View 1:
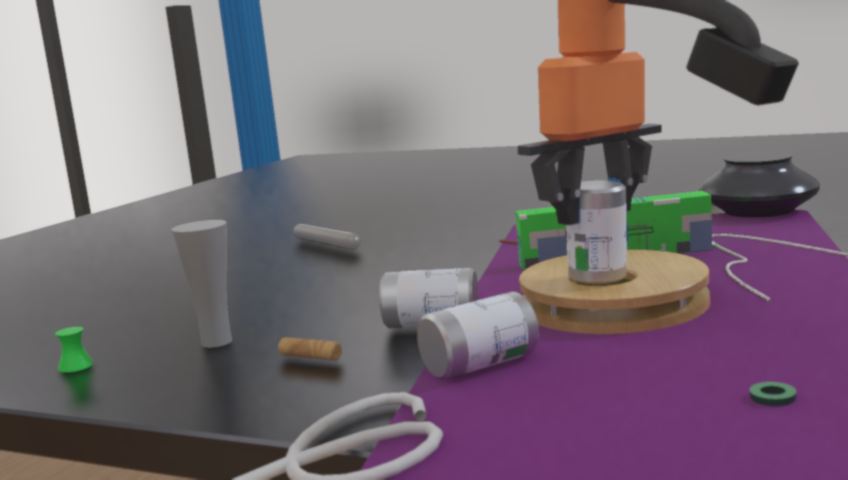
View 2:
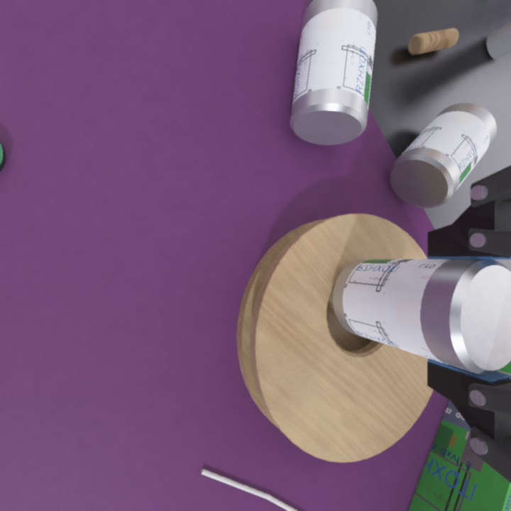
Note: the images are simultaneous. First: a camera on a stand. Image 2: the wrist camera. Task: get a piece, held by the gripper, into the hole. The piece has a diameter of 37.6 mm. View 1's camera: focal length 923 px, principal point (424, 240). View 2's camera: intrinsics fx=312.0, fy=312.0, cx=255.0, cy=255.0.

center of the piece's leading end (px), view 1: (597, 277)
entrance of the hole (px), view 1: (603, 276)
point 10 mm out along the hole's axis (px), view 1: (602, 261)
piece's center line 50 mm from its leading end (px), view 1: (595, 202)
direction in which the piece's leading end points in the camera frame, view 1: [0.06, 0.97, 0.22]
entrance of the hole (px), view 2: (362, 312)
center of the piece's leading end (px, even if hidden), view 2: (361, 296)
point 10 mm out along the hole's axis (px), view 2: (377, 314)
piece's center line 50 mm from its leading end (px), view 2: (460, 312)
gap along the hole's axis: 0.17 cm
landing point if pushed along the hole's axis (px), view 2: (358, 296)
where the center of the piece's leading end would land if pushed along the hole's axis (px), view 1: (597, 279)
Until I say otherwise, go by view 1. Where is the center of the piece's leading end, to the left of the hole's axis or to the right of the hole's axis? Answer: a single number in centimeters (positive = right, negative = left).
-0.38
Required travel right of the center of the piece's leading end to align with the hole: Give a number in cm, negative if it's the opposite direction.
0.38
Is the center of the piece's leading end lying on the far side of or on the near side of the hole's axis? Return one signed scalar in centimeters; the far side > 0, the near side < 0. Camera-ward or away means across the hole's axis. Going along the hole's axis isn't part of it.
-0.75
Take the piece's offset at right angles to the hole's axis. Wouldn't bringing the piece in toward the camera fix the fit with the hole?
No
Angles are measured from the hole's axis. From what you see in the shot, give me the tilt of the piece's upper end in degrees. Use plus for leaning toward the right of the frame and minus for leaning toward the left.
2°
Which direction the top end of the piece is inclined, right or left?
It is inclined to the right.
